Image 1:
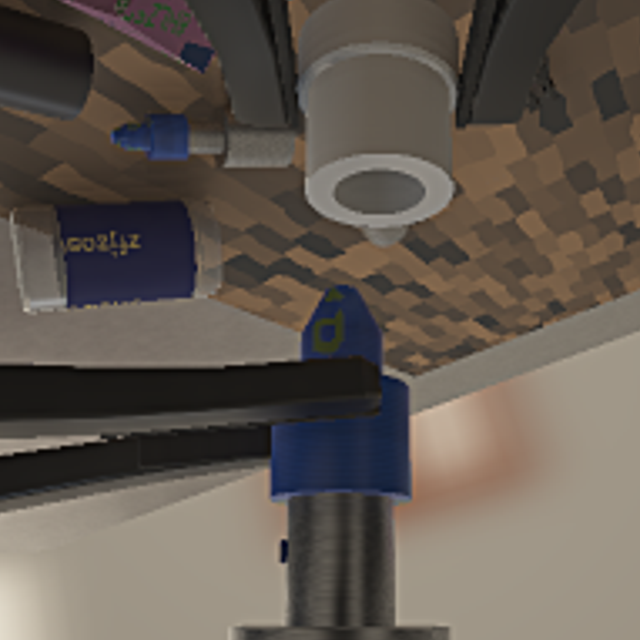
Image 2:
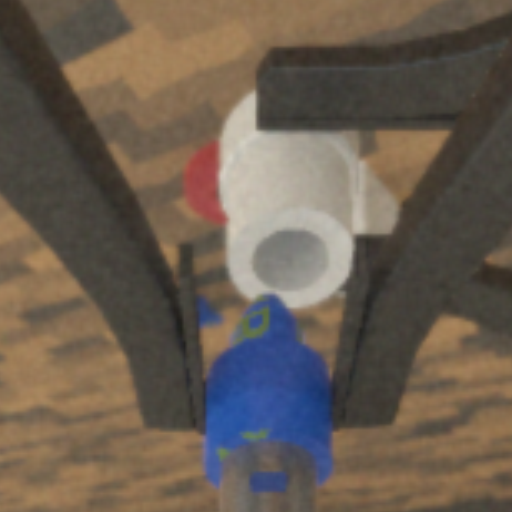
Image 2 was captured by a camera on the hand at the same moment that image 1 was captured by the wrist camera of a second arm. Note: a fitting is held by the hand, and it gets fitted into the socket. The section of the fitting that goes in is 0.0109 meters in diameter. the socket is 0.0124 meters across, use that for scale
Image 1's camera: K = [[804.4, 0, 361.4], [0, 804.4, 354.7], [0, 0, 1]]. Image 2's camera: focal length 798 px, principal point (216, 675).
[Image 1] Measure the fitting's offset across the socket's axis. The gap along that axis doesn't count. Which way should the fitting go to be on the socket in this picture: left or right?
right
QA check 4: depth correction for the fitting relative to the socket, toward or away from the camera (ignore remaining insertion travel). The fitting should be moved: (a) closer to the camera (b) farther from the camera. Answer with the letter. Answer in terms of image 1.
a
